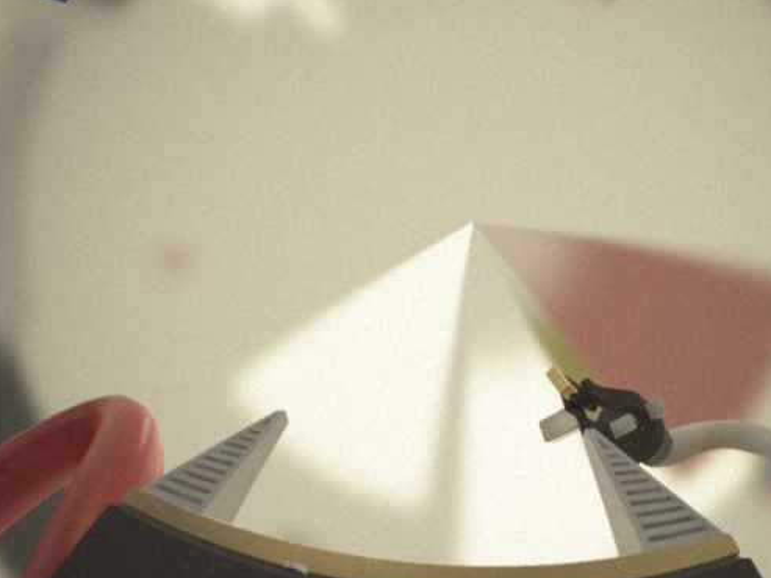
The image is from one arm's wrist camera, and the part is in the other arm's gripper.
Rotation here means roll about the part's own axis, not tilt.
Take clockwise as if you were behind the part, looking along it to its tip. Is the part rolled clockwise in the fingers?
yes
